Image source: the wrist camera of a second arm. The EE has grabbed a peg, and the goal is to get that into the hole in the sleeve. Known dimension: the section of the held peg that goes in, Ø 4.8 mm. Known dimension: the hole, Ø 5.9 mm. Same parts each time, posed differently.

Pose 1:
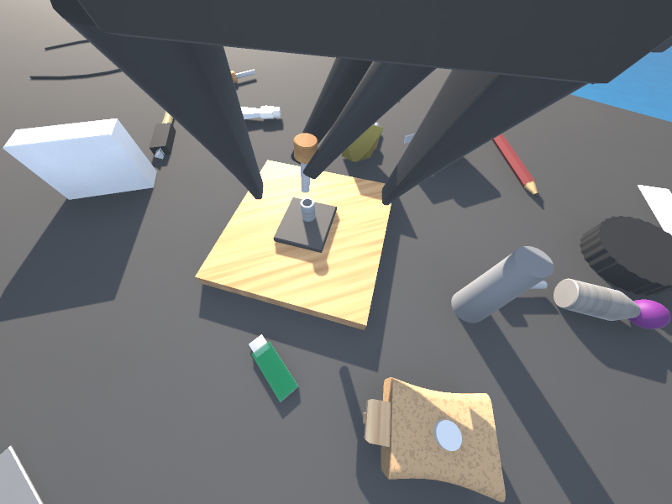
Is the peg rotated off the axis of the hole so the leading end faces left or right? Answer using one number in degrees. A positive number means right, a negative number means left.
-5
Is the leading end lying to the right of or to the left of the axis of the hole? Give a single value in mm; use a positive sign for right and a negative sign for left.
-0.3
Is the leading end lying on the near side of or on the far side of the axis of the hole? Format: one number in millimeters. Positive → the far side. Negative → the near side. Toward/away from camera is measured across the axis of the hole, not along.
-2.6
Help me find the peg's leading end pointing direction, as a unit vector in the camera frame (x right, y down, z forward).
[-0.09, 0.52, 0.85]

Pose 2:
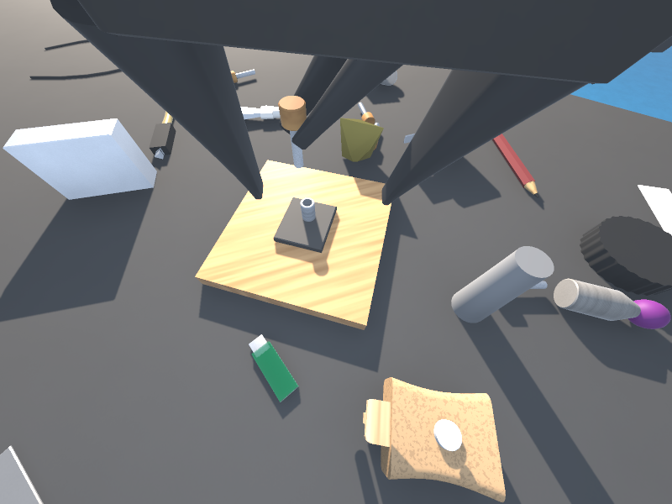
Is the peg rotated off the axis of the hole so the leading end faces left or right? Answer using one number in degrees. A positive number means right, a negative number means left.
-1
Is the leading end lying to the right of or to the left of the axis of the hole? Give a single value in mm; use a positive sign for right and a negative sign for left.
-2.2
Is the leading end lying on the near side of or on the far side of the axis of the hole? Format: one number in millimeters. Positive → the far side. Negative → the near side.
-0.4
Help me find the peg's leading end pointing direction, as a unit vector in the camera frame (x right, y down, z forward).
[-0.02, 0.51, 0.86]

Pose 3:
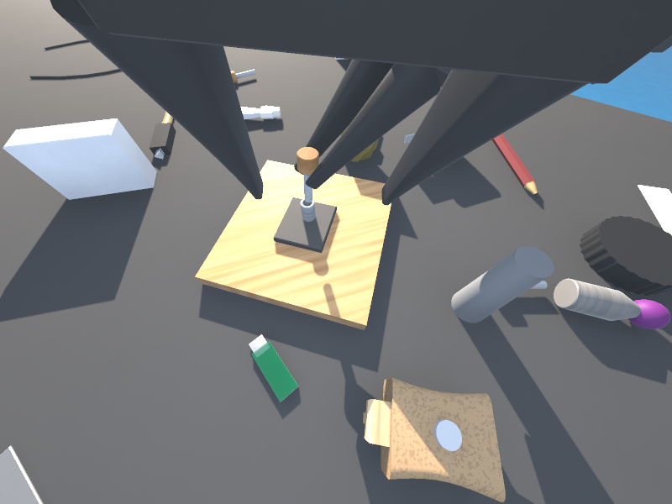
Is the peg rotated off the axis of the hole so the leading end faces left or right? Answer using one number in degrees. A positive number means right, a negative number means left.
-4
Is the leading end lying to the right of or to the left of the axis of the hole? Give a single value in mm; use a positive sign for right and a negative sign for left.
0.9
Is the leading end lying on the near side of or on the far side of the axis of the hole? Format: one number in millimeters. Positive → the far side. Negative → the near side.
-1.8
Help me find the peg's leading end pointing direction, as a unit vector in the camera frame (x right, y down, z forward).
[-0.06, 0.56, 0.83]

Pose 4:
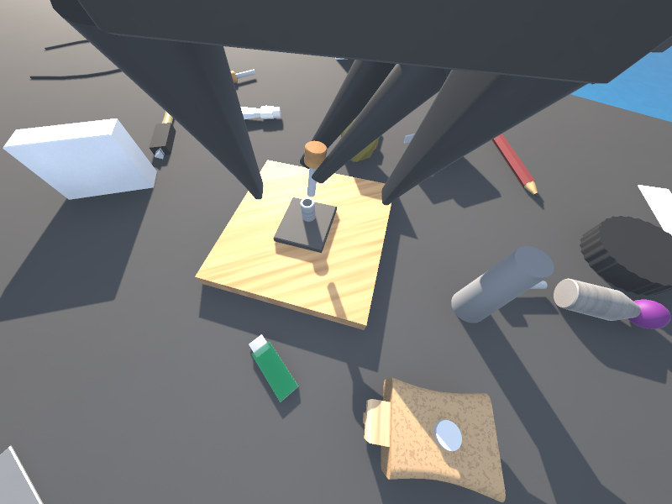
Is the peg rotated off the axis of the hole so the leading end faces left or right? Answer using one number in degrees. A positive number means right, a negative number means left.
-8
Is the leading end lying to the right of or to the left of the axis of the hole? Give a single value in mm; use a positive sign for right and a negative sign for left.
2.7
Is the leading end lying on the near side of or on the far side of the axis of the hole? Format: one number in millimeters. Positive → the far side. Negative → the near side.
1.2
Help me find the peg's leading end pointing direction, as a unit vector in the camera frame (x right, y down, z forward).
[-0.14, 0.55, 0.82]

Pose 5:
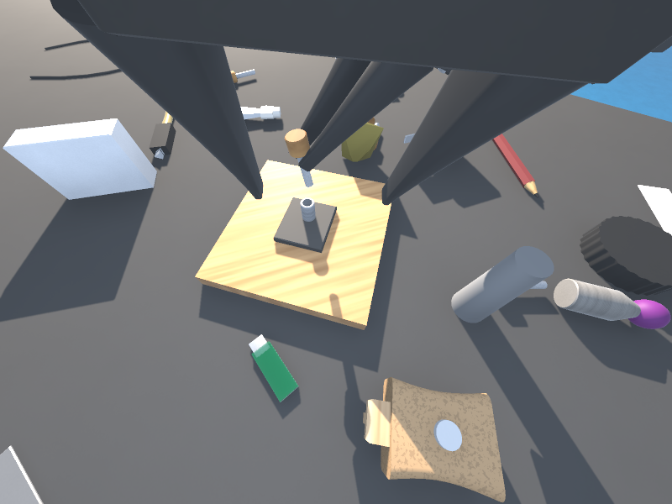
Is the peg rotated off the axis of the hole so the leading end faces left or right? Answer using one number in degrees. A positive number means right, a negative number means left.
8
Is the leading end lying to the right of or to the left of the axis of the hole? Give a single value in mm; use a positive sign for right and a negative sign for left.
2.3
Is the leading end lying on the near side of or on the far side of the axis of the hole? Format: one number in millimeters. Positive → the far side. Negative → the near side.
4.6
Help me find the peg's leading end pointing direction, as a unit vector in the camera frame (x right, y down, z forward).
[0.14, 0.53, 0.84]

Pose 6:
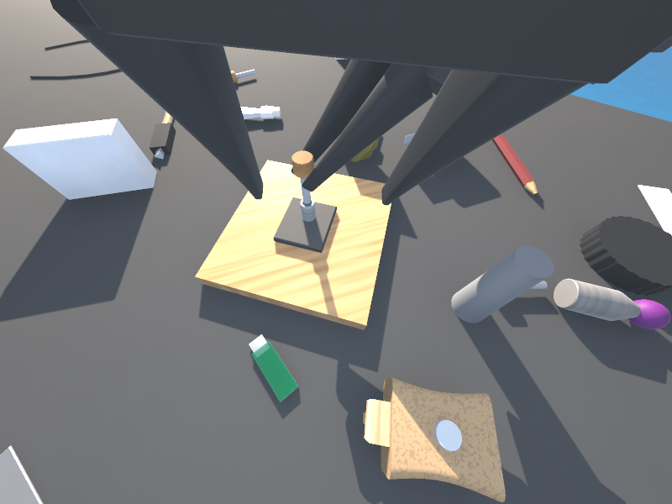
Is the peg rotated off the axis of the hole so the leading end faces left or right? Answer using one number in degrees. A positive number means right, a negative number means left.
0
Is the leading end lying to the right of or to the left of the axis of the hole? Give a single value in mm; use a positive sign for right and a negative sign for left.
0.0
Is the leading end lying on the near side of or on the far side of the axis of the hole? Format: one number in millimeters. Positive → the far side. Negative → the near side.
0.0
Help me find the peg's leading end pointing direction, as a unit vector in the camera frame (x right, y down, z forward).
[0.00, 0.53, 0.85]

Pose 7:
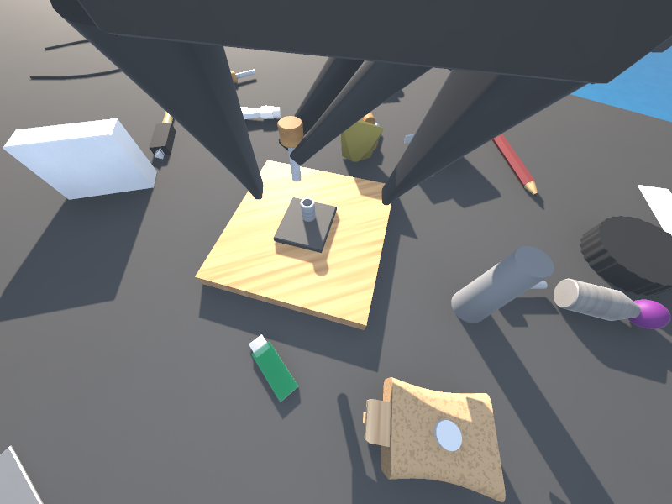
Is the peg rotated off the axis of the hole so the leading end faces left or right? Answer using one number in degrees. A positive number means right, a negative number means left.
-1
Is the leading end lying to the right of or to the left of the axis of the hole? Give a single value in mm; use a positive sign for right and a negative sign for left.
-4.3
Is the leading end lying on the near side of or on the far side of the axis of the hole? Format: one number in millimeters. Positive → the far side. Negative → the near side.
-0.3
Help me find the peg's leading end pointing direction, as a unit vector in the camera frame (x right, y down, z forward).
[-0.02, 0.55, 0.83]

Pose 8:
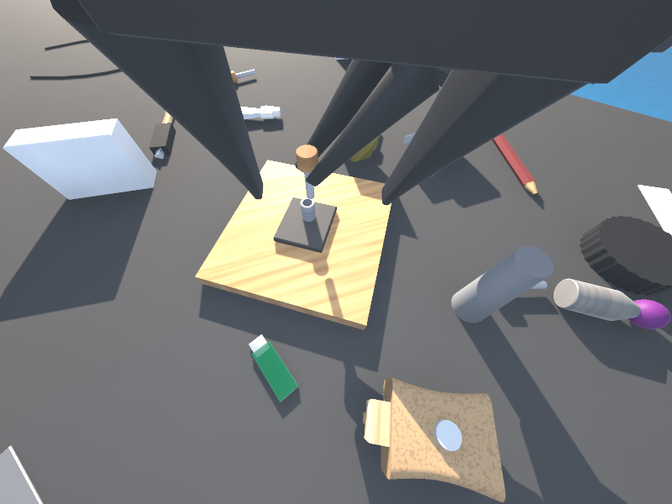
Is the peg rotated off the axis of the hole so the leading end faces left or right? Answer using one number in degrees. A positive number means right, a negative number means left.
0
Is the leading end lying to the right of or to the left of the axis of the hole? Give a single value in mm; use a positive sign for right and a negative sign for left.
2.4
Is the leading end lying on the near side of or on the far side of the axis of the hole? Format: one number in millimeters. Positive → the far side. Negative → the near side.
1.0
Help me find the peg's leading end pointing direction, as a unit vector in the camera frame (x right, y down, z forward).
[0.00, 0.53, 0.85]
